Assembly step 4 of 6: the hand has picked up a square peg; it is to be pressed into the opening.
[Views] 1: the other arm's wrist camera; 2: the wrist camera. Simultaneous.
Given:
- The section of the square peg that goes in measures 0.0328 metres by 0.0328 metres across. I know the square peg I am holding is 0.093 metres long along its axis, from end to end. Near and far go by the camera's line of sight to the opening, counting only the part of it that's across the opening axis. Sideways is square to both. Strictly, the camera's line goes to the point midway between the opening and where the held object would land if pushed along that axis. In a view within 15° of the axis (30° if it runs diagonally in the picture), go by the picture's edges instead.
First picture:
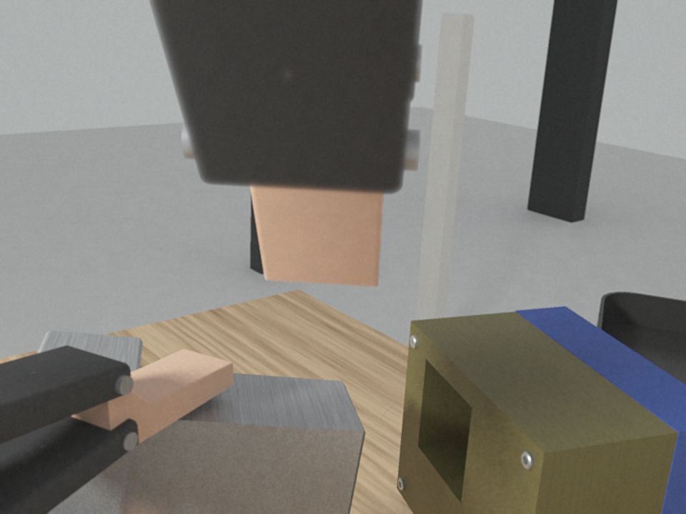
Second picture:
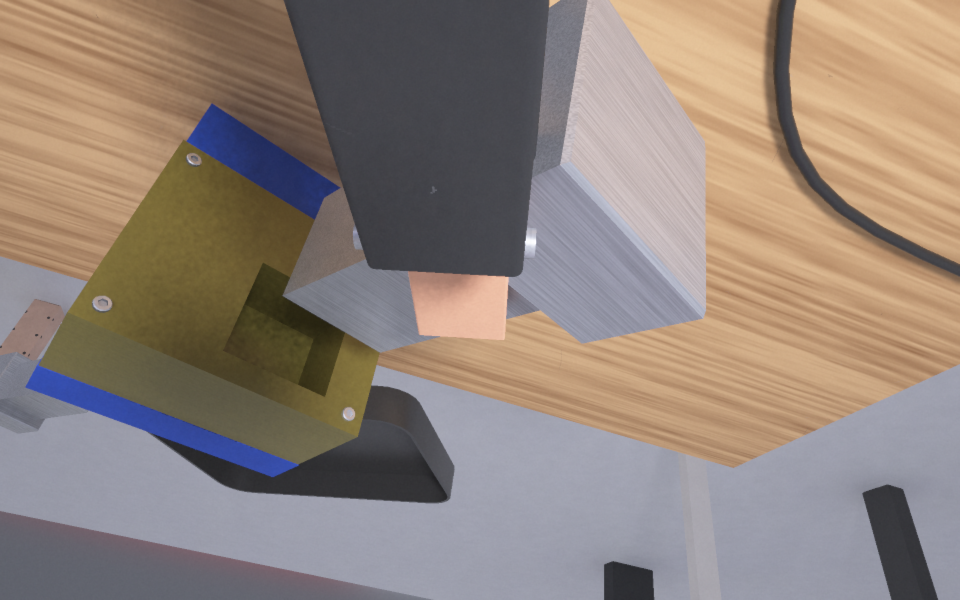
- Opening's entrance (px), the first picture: [442, 428]
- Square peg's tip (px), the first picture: [346, 452]
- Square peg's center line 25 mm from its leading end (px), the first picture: [266, 448]
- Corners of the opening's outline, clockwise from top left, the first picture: [425, 358], [472, 407], [461, 503], [417, 446]
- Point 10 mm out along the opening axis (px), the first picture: [414, 432]
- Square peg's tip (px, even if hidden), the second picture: [350, 276]
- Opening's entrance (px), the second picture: [293, 329]
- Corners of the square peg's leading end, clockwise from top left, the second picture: [324, 203], [403, 261], [376, 348], [285, 295]
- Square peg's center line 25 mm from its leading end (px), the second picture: [407, 252]
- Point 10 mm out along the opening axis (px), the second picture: [308, 317]
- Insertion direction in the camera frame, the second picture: [-0.66, 0.39, 0.64]
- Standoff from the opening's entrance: 33 mm
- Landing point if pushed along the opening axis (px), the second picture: [298, 318]
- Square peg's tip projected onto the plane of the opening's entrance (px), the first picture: [441, 439]

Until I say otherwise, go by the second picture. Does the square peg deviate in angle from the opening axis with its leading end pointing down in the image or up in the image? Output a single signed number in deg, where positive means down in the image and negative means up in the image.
-10

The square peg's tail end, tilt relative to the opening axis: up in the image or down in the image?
Down

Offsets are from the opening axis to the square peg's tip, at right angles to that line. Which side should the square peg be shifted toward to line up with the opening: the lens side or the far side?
the lens side
